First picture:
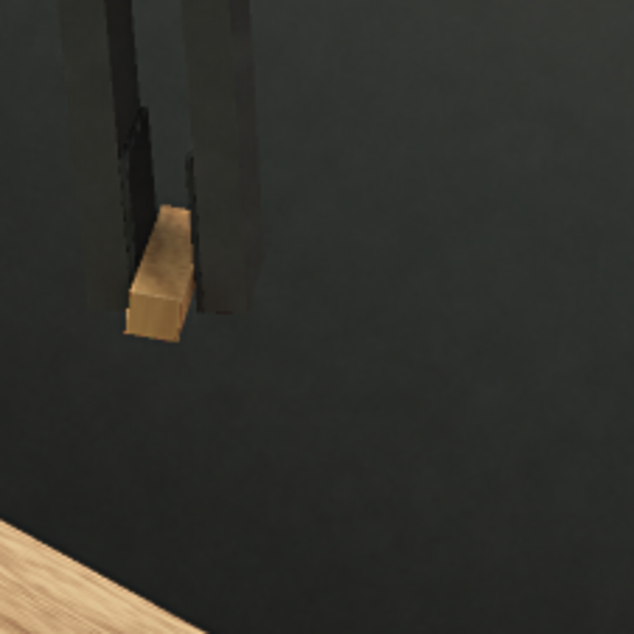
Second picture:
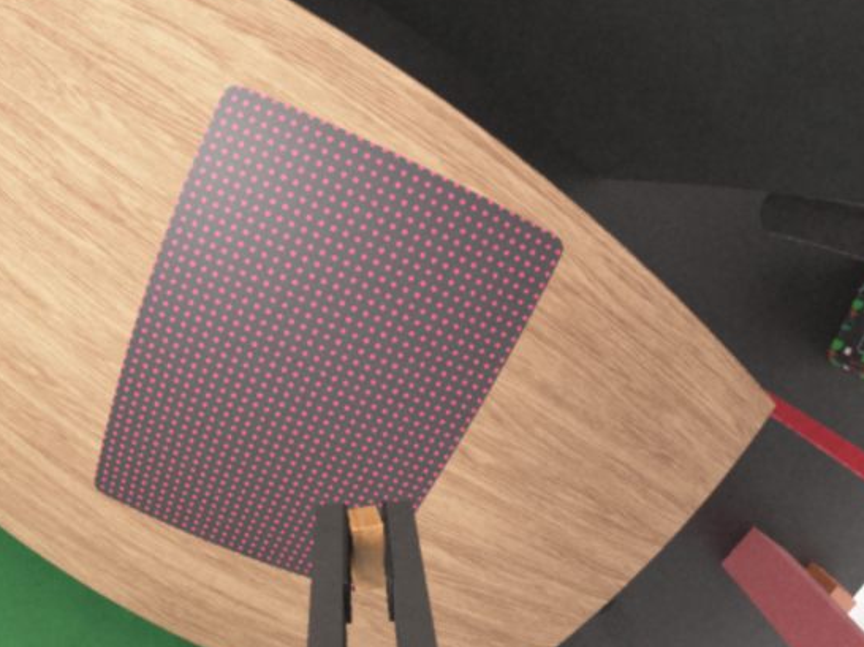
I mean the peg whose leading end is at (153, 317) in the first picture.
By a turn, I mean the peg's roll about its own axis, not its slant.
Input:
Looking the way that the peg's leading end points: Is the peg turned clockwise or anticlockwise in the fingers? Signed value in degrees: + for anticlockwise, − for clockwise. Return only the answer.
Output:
10
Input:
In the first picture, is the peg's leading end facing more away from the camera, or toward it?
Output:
Toward
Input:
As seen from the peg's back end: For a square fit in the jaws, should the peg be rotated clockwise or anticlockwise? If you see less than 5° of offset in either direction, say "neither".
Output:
Clockwise
